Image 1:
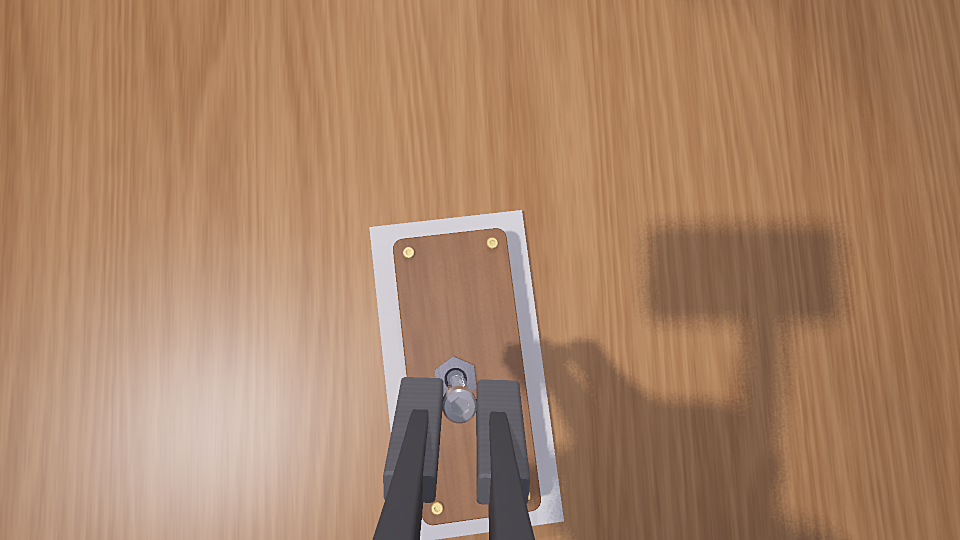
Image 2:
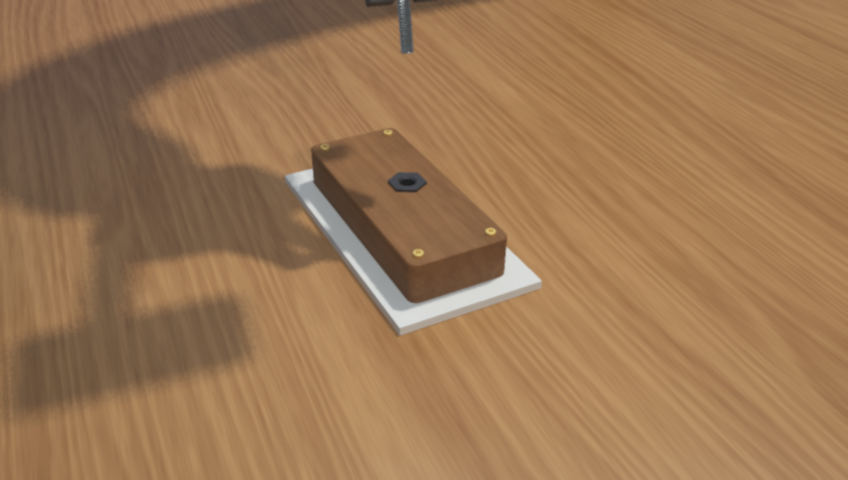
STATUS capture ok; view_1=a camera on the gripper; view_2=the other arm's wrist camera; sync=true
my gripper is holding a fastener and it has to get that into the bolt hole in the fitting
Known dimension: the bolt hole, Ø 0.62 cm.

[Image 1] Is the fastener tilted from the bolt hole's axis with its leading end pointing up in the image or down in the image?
up
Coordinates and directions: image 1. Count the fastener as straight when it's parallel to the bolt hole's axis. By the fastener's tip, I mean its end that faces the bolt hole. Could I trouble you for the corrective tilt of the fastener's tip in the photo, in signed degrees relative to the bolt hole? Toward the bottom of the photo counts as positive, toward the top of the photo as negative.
+10°
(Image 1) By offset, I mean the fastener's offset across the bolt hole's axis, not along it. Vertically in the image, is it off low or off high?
High
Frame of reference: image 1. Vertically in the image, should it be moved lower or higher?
Lower
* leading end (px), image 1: (457, 383)
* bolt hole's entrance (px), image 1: (455, 379)
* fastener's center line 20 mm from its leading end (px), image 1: (459, 402)
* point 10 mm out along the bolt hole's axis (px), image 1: (455, 380)
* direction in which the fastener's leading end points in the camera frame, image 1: [-0.06, -0.03, 1.00]
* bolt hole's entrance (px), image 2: (407, 180)
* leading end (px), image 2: (407, 52)
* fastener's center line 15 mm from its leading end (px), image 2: (404, 10)
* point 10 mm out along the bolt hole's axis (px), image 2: (407, 159)
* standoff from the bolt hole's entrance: 54.5 mm
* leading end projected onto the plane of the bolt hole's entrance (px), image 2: (407, 181)
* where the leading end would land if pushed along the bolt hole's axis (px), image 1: (455, 377)
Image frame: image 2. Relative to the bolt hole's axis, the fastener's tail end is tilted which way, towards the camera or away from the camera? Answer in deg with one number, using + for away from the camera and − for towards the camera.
9
